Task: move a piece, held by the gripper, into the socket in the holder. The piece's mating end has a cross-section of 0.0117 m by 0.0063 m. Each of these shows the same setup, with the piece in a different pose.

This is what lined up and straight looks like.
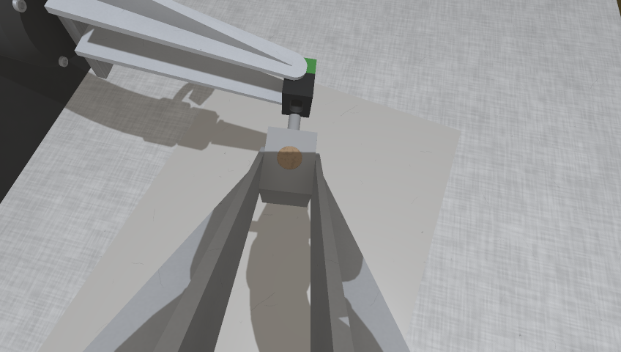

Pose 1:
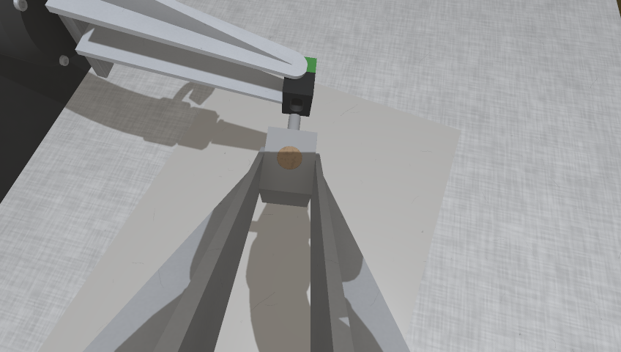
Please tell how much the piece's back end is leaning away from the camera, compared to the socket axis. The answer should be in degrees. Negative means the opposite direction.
0.0
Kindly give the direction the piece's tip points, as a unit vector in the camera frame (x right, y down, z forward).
[0.09, -0.94, 0.33]

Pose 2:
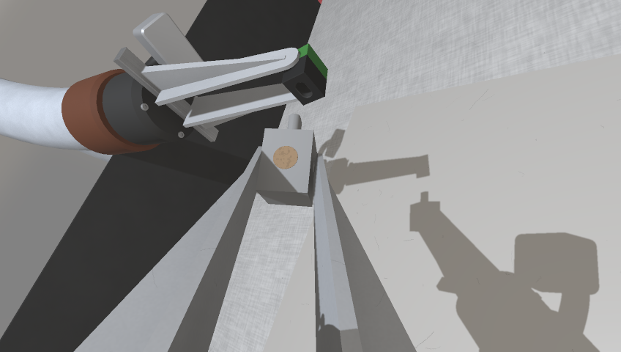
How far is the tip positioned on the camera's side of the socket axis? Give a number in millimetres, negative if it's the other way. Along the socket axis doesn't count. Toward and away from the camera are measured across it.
1.9
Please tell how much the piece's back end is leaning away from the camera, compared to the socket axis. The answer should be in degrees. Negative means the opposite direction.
8.5
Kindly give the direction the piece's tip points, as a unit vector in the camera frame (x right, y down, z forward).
[0.09, -0.94, 0.33]

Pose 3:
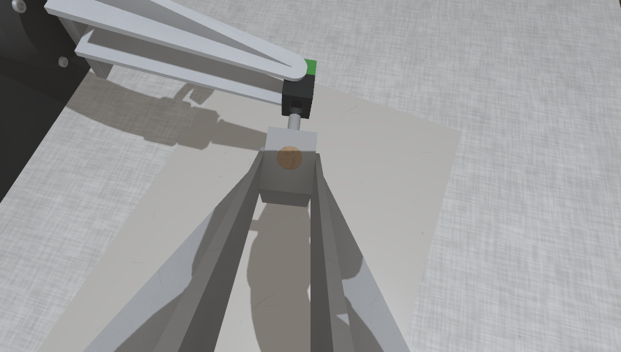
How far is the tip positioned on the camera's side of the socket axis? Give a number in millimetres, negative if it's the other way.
0.0
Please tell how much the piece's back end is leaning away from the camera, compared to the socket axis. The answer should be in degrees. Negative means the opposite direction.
-0.2
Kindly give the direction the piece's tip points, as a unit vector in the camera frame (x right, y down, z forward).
[0.09, -0.94, 0.33]

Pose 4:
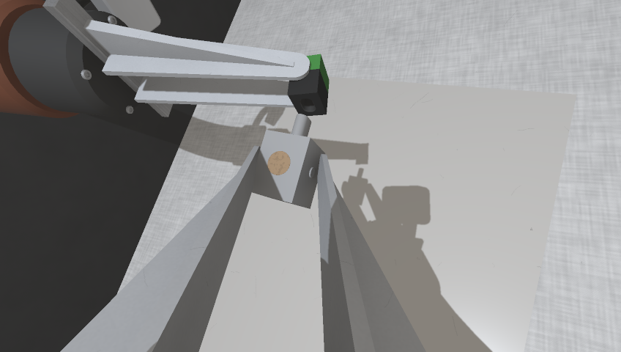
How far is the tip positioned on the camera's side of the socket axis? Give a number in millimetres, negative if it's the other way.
2.6
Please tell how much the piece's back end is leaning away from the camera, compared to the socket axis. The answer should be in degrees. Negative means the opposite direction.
12.4
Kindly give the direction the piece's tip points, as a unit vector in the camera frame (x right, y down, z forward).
[0.27, -0.96, 0.13]
